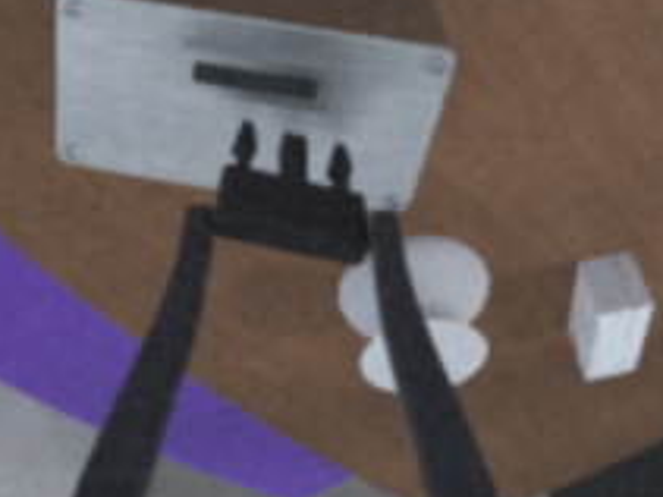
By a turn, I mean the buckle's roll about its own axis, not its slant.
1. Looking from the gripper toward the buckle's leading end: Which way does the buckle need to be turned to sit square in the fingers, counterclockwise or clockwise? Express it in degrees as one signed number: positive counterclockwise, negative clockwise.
15
